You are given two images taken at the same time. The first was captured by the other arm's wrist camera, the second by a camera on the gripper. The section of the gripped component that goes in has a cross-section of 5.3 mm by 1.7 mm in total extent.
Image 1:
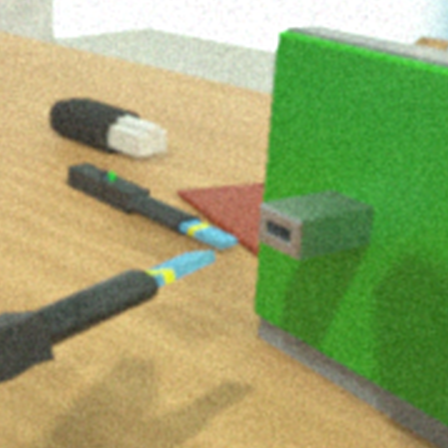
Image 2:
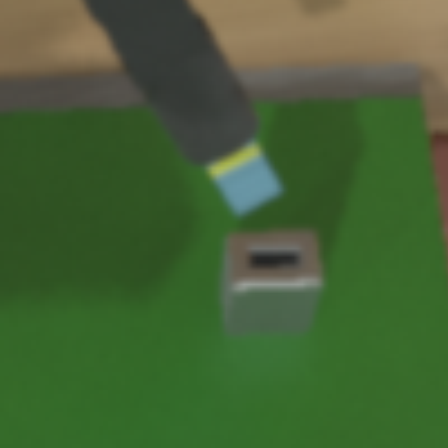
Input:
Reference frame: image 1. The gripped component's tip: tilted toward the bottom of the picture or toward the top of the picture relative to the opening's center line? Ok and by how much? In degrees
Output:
8 degrees up
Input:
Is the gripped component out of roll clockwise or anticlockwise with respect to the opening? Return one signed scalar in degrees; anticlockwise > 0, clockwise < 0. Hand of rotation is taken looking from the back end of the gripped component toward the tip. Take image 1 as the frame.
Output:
20
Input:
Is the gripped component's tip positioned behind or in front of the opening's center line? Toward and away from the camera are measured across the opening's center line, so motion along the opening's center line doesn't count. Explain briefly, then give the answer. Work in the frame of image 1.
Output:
Image 1: tip at (201, 256), opening at (277, 231)
Image 2: tip at (256, 196), opening at (274, 257)
Let g be the gap along the axis, d the offset away from image 1's camera, and s the offset downward in image 1
s ≈ 1.3 mm
In image 1 it looks 12.0 mm out along the axis: 0.77 g + 0.64 d = 12.0
In image 2 it looks -3.1 mm across the axis (right is positive): 0.74 d - 0.68 s = -3.1
Solving: g = 18.1 mm, d = -3.0 mm
Answer: in front
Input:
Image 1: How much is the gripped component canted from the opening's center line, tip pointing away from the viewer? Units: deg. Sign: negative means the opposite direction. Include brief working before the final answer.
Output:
If it were straight, the gripped component would be seen about 55° from end-on
It's seen about 41° from end-on
Its back end leans 55 - 41 = 14° toward the viewer, so its tip points away from the viewer
Answer: 14
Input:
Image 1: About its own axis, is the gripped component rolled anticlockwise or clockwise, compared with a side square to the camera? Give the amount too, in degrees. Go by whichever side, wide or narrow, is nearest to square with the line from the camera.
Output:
Can't tell exactly from this view: somewhere between 38 degrees clockwise and 9 degrees clockwise. A closer look or another angle would help.
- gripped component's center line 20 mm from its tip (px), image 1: (115, 295)
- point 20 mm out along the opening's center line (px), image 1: (178, 252)
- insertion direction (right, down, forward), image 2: [0.02, 0.57, 0.82]
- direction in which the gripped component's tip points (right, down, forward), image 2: [0.31, 0.54, 0.79]
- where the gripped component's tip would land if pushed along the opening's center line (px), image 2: (246, 260)
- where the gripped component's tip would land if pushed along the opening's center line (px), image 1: (291, 237)
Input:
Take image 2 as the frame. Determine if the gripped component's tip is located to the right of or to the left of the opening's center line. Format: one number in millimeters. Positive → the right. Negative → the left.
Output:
-3.1
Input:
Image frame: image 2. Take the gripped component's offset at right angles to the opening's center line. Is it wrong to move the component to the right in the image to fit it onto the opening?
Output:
No
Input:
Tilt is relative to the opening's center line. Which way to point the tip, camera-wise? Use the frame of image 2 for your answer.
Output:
Toward the camera.
